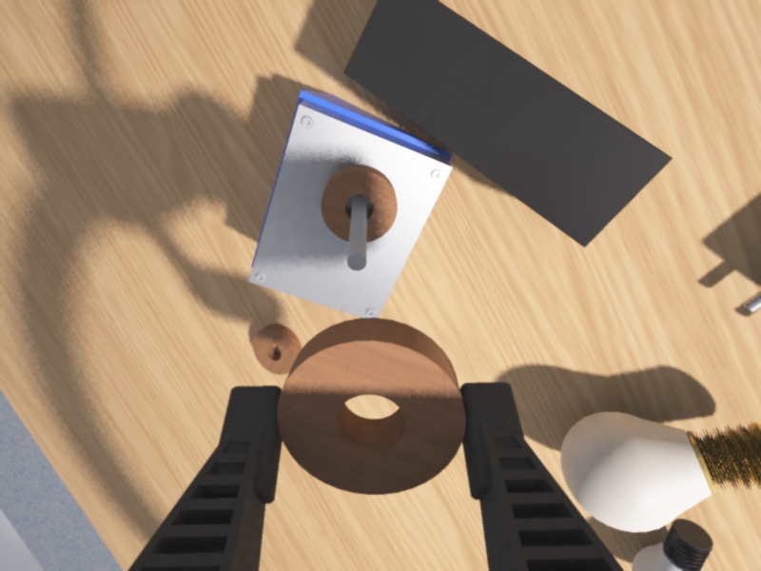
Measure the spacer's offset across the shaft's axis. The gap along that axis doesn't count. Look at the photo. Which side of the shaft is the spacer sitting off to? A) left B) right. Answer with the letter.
B
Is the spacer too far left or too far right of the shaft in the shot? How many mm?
Right, 4.7 mm
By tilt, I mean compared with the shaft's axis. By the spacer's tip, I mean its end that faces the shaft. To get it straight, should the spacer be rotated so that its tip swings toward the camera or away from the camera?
Toward the camera
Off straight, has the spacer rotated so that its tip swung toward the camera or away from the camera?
Away from the camera
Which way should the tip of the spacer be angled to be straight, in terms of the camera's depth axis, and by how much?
Toward the camera, 9°
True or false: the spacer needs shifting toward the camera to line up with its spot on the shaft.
False
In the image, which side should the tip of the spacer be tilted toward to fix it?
Left
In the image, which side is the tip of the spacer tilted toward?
Right
